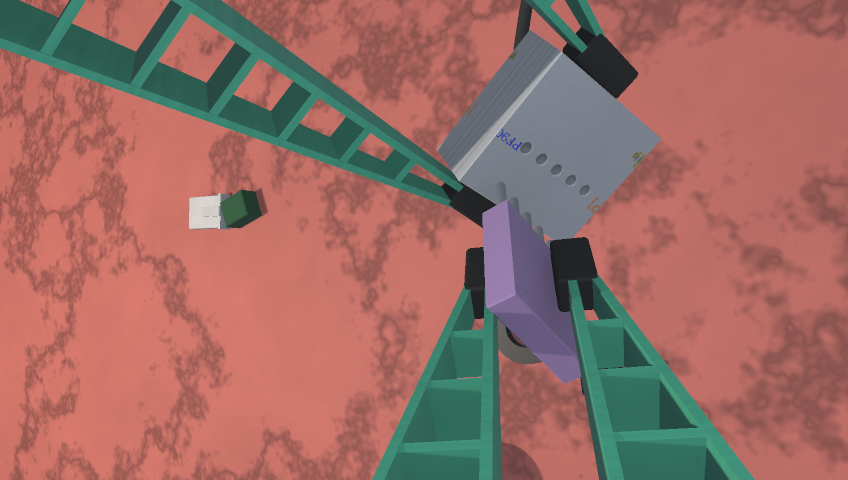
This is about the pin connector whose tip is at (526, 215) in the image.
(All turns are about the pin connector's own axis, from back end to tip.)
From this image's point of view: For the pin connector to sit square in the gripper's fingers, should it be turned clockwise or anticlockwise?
Clockwise
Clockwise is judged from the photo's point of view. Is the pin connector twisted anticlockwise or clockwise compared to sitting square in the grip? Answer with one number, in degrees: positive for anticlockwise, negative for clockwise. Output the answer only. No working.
28.3
